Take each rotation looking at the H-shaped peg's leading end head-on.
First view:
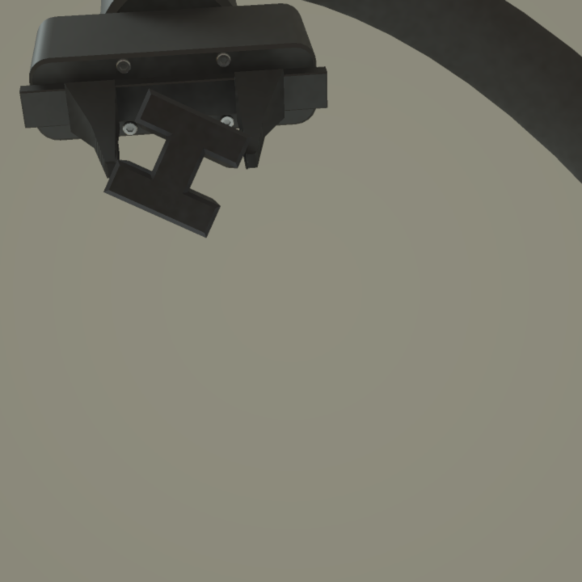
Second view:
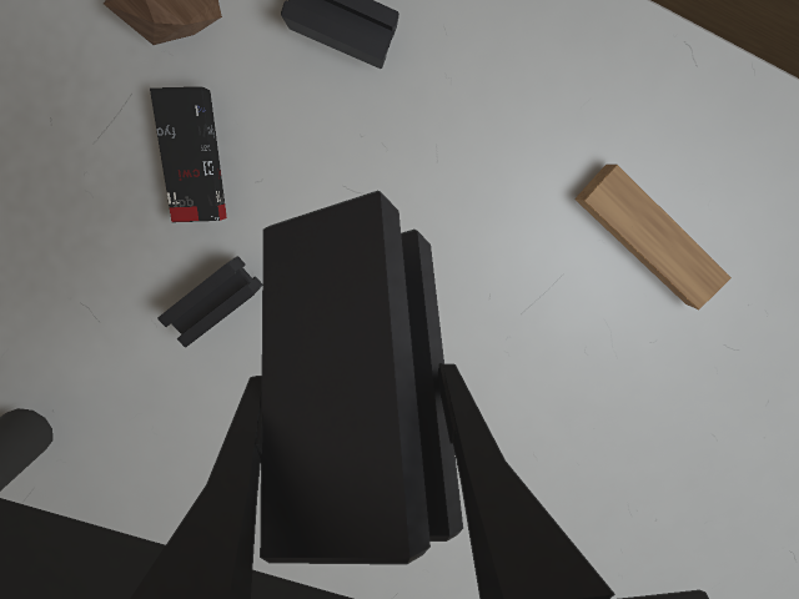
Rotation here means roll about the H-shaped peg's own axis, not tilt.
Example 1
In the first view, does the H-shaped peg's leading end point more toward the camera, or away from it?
toward
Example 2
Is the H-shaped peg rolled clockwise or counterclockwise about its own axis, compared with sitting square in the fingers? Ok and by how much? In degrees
29° clockwise
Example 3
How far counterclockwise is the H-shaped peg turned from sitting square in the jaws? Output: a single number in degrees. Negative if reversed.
-29
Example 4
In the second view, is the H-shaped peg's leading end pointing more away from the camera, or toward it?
away
